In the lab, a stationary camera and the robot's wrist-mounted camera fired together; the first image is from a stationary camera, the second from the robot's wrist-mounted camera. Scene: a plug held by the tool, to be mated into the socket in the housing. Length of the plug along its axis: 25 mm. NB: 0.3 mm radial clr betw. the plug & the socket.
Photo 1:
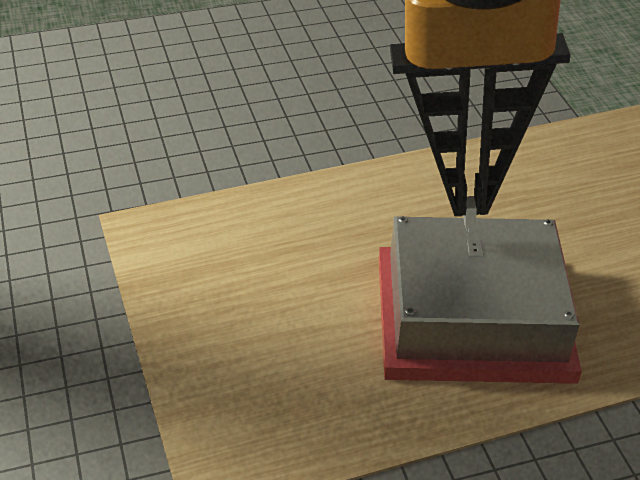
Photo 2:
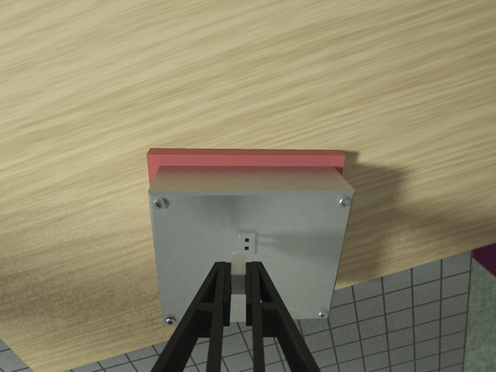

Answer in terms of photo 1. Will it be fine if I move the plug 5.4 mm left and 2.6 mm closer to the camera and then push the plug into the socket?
No. That move goes the wrong way. Tilt the plug's rear end 5° right, pivoting on its tip. Move the plug 5.4 mm right and 2.6 mm closer to the camera. Then slide it straight in.
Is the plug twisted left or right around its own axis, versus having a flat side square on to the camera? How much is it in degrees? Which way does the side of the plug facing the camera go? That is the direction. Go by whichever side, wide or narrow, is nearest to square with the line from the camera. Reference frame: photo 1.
Unclear from this view: somewhere between 2° left and 30° right. I'd look again from closer, or from another side.
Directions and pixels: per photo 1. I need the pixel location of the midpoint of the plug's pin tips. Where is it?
(468, 233)
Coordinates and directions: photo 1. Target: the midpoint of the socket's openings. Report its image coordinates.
(475, 247)
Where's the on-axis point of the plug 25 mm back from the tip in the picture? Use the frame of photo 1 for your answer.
(470, 202)
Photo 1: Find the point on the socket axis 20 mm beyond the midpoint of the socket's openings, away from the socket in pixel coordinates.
(479, 222)
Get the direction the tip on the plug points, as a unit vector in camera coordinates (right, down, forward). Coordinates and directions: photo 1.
[0.06, 0.72, 0.69]
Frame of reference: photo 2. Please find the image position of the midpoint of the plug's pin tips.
(239, 248)
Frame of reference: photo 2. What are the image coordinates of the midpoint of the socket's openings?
(247, 244)
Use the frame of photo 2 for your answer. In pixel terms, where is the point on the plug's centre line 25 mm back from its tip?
(238, 284)
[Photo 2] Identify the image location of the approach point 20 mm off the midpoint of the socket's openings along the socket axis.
(251, 270)
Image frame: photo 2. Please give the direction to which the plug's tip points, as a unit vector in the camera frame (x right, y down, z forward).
[-0.01, -0.42, 0.91]
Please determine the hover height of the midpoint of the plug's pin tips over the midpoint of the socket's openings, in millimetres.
7.9 mm
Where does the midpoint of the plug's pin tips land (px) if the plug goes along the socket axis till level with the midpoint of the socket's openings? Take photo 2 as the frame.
(238, 238)
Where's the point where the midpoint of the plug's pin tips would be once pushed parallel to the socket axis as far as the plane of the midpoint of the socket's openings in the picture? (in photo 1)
(466, 242)
